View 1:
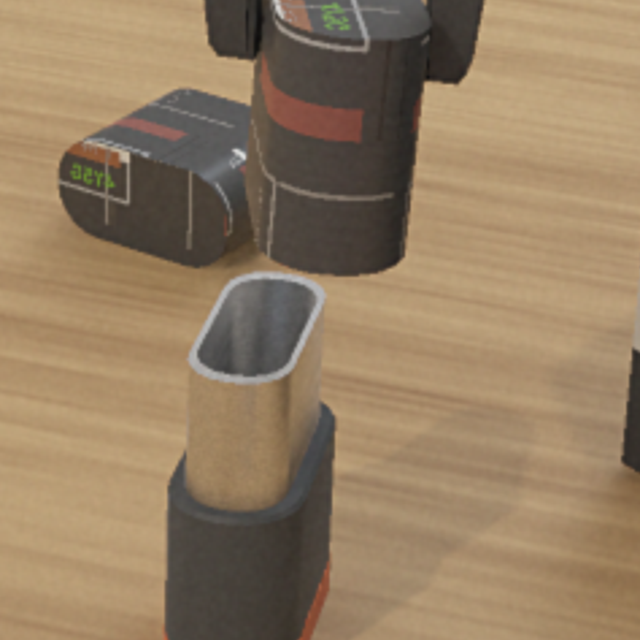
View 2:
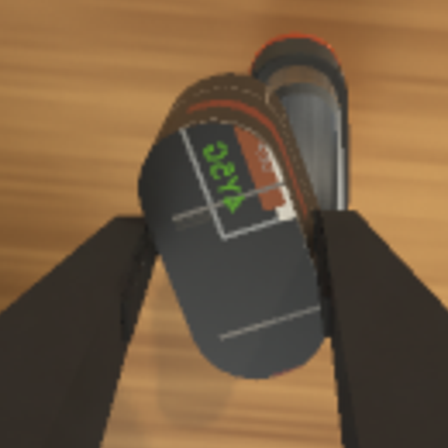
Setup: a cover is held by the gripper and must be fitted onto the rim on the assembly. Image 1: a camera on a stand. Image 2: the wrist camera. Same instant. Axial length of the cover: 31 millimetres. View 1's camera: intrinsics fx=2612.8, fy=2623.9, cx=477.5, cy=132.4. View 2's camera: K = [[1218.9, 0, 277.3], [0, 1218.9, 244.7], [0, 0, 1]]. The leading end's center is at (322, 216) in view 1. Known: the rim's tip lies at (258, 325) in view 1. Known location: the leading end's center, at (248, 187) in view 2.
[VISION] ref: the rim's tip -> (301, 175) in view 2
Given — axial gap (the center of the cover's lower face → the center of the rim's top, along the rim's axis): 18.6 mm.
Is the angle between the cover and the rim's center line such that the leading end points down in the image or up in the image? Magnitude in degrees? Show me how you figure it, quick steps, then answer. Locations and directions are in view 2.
Leading end at (248, 187)
30 mm back along its center line: (235, 253)
If it were straight, that would be at (244, 241)
The difference has a component of 11.4 px down in the image
At about 7.17 px/mm, that's 11.4 / 7.17 = 1.6 mm
Its rear end leans asin(1.6 / 30) = 3° that way, so its leading end points up in the image
=> up, 3°
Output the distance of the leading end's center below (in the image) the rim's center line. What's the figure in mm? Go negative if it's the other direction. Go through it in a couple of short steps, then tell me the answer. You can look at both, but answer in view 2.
Leading end at (248, 187), rim at (301, 175)
Gap along the axis ≈ 18.6 mm
Pushed straight on, it lands at (250, 160)
Its miss has a component of 14.4 px up in the image
Scale that way ≈ 5.68 px/mm
Offset = 14.4 / 5.68 = 2.5 mm
=> -2.5
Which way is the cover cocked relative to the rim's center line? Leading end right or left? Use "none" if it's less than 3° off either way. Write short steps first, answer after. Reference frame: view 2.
Leading end at (248, 187)
30 mm back along its center line: (235, 253)
If it were straight, that would be at (244, 241)
The difference has a component of 8.9 px left
At about 7.5 px/mm, that's 8.9 / 7.5 = 1.2 mm
Its rear end leans asin(1.2 / 30) = 2° that way, so its leading end points right
=> none
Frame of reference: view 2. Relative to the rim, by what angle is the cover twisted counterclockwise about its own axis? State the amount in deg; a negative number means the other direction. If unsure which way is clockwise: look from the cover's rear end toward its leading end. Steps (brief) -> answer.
Across its leading end, its midline runs from (191, 205) to (306, 168)
Matched to the rim, that would run from (188, 188) to (309, 186)
So it's rolled about 18° counterclockwise
=> 18
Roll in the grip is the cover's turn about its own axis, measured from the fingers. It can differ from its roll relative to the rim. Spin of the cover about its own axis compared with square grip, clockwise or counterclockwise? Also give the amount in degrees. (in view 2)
counterclockwise, 18°
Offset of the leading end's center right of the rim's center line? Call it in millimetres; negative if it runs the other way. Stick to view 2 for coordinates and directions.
-8.7
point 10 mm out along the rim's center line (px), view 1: (260, 258)
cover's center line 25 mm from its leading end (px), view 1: (340, 34)
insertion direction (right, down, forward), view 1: [-0.06, 0.91, 0.40]
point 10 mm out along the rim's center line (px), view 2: (302, 189)
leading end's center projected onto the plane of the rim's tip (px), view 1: (317, 343)
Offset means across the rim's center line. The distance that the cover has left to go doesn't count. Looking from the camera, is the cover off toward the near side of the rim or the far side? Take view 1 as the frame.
Near side
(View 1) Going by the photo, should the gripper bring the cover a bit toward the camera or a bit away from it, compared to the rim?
A bit away from the camera, 4.4 mm.
